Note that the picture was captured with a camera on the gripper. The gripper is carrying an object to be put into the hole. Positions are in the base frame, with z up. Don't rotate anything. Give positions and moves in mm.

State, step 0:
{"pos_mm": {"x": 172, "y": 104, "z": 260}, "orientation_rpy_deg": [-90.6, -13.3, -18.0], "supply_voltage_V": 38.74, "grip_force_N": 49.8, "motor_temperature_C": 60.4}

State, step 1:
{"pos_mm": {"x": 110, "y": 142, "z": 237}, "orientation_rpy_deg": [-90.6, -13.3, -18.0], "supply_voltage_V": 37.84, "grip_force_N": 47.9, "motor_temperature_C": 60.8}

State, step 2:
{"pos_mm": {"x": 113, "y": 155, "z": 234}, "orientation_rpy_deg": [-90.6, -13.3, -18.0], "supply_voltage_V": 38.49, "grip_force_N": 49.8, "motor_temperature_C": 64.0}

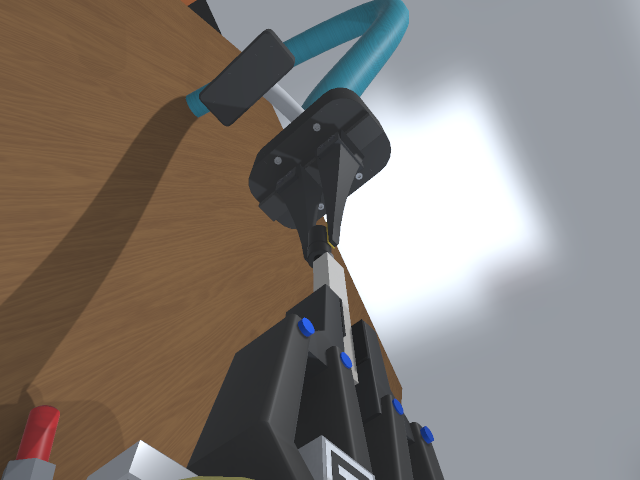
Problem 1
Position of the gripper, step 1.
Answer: {"x": 110, "y": 142, "z": 237}

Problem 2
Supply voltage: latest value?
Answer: 38.49 V
